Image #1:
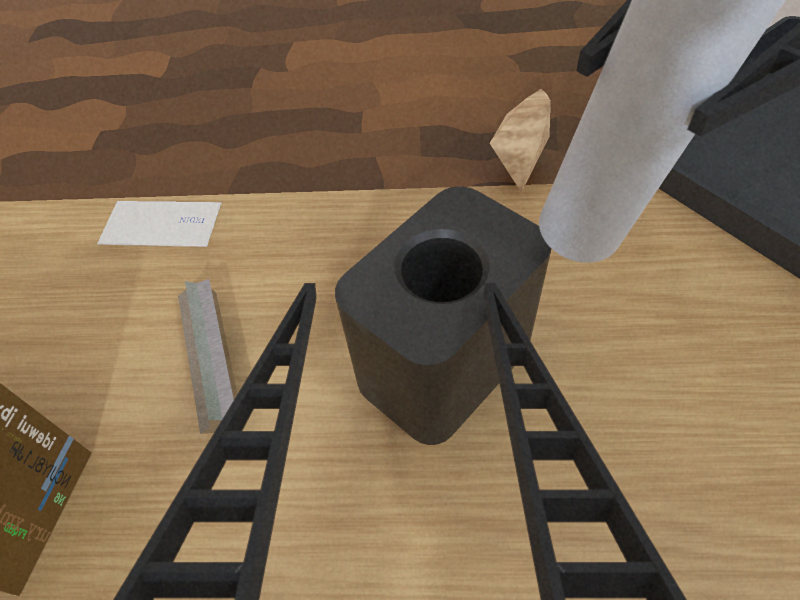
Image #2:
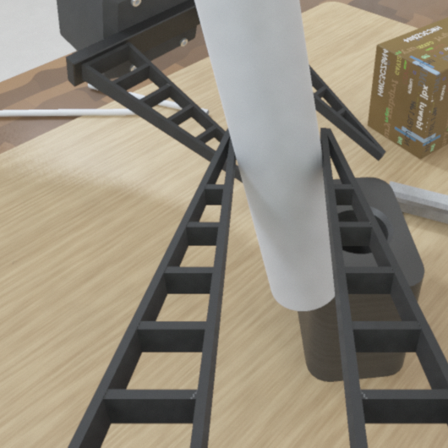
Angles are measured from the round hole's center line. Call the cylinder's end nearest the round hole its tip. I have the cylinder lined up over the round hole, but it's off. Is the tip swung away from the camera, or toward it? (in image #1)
Away from the camera.

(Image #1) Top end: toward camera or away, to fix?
away

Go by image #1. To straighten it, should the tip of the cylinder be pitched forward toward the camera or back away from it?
The tip should be pitched forward toward the camera.

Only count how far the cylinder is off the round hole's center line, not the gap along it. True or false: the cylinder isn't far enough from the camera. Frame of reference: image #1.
False

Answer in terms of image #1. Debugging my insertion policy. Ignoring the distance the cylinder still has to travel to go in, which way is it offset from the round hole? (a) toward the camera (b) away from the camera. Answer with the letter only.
b

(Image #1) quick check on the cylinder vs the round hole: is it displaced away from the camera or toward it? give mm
away from the camera, 14.6 mm

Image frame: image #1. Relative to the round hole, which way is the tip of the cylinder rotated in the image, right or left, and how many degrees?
Left, 8 degrees

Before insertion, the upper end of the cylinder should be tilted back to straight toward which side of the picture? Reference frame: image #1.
Left

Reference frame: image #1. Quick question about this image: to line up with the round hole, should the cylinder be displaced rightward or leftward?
It should be displaced leftward.

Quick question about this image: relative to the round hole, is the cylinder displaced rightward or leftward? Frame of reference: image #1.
It's displaced rightward.
